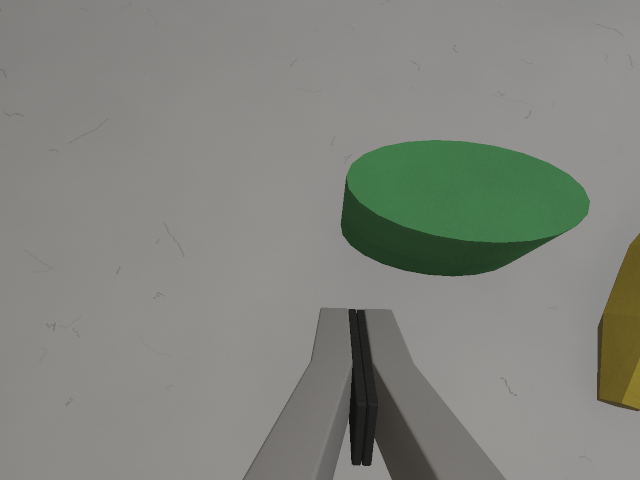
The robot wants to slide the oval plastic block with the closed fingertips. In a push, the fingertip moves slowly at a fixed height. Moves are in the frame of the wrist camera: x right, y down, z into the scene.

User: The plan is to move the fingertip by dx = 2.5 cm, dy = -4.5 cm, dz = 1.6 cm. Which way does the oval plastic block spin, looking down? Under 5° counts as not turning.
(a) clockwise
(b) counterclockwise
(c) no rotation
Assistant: a
